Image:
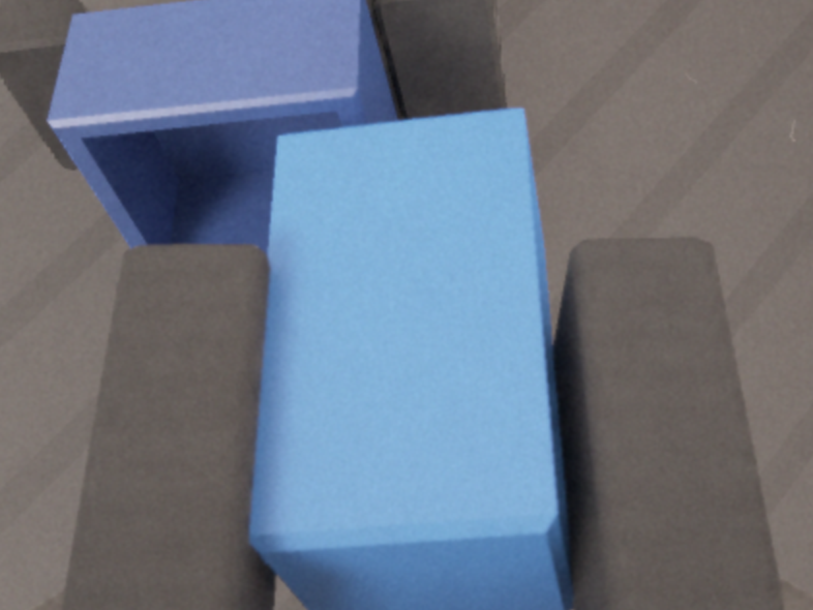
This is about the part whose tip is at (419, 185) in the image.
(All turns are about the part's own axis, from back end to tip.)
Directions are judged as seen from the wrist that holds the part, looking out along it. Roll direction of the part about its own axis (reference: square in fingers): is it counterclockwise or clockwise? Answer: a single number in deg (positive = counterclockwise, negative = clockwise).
9

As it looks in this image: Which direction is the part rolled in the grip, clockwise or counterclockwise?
counterclockwise

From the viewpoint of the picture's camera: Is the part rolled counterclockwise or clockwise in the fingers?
counterclockwise

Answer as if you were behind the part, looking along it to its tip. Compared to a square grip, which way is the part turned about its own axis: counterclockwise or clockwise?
counterclockwise
